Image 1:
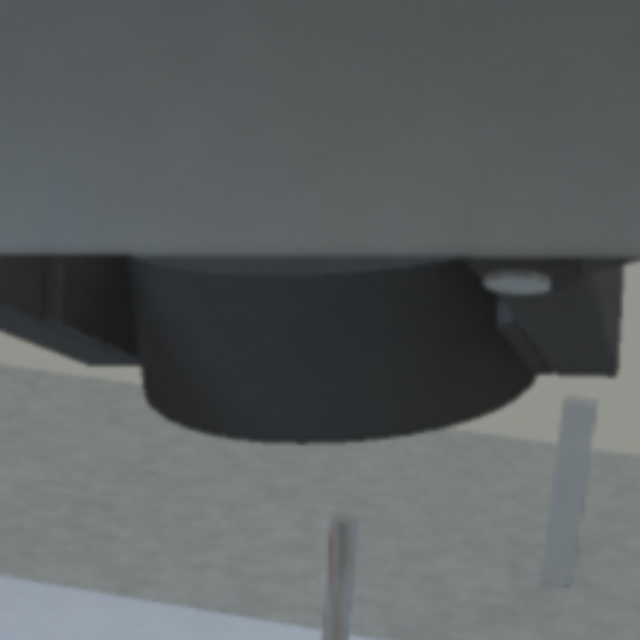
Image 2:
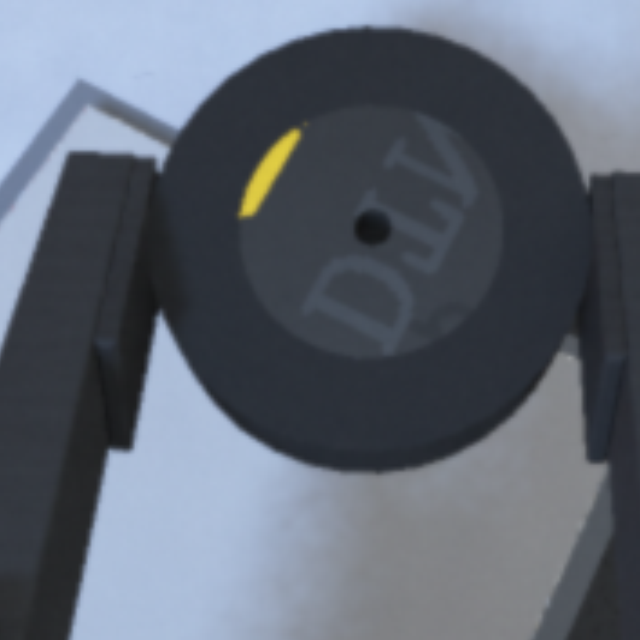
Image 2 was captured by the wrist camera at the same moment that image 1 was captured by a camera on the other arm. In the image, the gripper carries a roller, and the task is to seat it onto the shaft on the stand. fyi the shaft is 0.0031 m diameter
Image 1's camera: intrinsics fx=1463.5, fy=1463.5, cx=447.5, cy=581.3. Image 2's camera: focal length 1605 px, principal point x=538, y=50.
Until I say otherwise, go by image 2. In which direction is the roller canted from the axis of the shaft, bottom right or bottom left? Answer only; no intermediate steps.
right
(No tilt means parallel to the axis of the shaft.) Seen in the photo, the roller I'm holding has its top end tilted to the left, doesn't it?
Yes
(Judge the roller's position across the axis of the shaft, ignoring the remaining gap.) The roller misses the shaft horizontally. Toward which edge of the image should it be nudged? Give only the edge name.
right
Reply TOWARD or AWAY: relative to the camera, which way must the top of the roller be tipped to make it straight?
AWAY
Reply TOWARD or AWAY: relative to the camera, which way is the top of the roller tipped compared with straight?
TOWARD
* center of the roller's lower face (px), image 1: x=343, y=382
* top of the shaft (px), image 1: x=344, y=518
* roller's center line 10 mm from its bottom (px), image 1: x=336, y=291
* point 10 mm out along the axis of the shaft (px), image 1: x=351, y=430
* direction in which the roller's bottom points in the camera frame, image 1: [0.04, 0.91, 0.41]
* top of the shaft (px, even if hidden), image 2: x=372, y=327
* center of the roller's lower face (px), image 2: x=373, y=270
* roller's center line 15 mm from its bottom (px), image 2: x=372, y=232
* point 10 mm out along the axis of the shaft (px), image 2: x=382, y=297
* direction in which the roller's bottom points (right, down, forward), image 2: [-0.09, 0.38, 0.92]
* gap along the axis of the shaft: 0.0150 m
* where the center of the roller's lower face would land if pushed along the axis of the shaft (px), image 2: x=358, y=317
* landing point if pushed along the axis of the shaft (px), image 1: x=333, y=513
